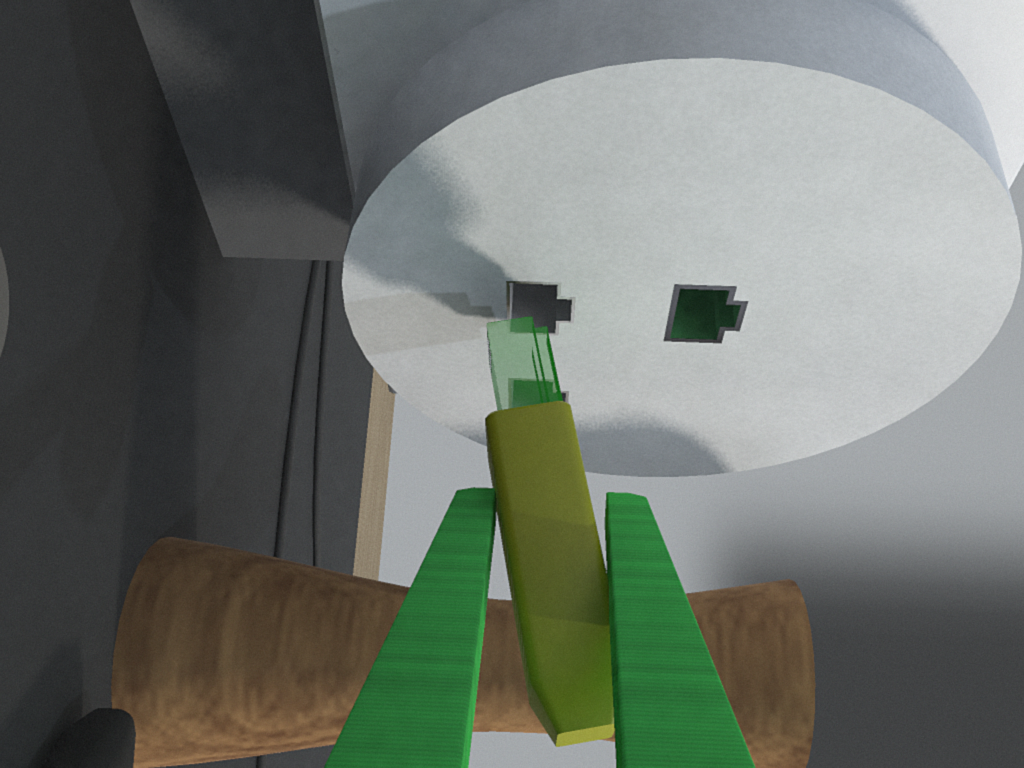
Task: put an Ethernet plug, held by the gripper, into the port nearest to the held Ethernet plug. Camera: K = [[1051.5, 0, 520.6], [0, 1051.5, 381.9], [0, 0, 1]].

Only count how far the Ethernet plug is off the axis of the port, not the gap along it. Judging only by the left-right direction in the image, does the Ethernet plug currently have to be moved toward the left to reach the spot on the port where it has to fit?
No
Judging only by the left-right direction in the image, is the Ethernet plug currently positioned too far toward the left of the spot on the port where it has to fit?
Yes
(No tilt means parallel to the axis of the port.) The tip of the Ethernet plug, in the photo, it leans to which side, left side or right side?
left
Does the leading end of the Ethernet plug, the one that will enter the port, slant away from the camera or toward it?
toward
